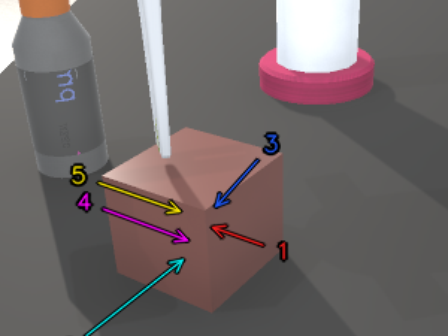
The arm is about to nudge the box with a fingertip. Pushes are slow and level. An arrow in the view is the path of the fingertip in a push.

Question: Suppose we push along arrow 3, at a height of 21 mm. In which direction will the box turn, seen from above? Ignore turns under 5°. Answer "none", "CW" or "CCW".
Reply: none
